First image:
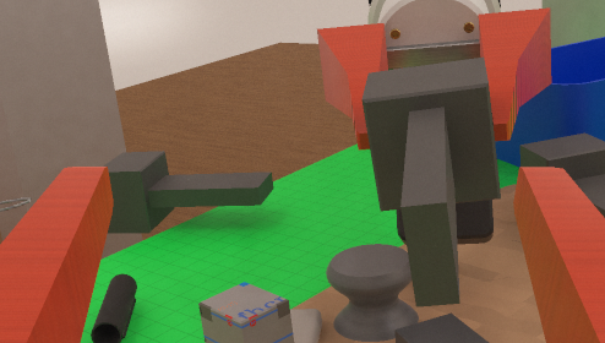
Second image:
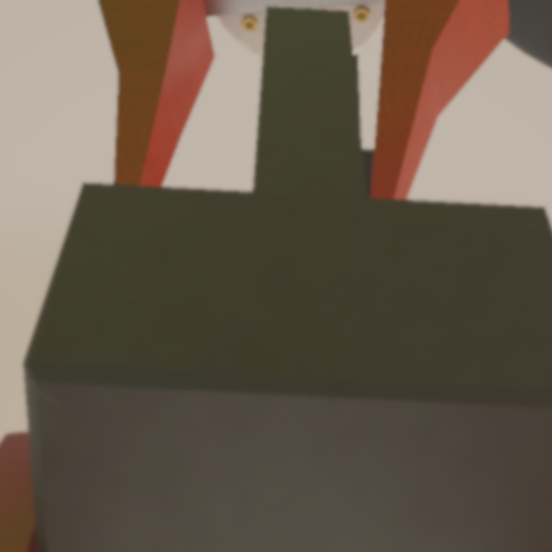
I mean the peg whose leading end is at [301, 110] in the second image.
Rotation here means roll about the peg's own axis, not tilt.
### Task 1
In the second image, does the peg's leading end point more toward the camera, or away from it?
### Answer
Away

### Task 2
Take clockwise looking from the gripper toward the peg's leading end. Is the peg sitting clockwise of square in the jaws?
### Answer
Yes

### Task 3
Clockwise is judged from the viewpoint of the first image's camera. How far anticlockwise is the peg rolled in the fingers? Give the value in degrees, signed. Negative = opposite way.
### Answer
3

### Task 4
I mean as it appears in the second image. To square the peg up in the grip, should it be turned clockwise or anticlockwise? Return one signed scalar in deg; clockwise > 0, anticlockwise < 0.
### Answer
-3
